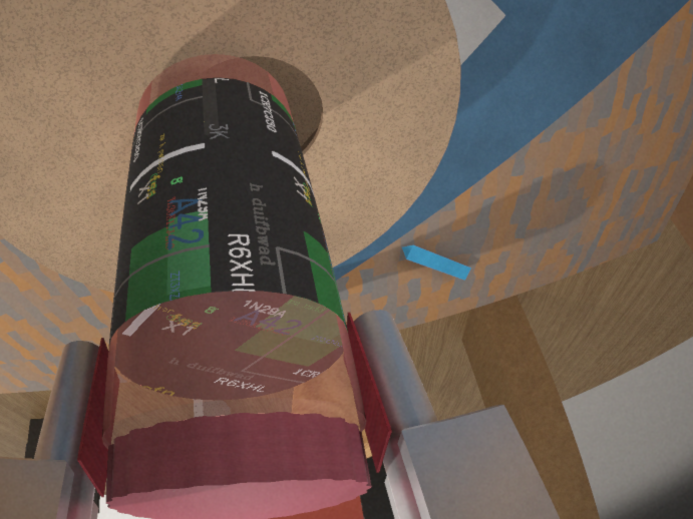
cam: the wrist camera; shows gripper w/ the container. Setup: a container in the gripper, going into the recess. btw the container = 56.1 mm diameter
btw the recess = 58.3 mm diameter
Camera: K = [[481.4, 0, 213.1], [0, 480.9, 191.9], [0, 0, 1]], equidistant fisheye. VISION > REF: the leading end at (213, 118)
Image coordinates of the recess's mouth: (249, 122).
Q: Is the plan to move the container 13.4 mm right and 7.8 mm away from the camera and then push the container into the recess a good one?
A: Yes. It's already straight, so go ahead.
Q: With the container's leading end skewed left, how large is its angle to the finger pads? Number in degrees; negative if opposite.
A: -1
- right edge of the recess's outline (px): (323, 112)
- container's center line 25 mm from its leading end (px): (216, 162)
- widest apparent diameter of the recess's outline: 149 px
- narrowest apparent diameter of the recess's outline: 120 px
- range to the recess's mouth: 18.7 cm
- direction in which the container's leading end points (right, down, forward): [-0.04, -0.69, 0.72]
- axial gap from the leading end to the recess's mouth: 4.9 mm
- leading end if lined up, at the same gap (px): (251, 130)
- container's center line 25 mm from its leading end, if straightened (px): (217, 162)
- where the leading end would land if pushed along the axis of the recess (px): (212, 111)
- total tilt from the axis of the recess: 1°
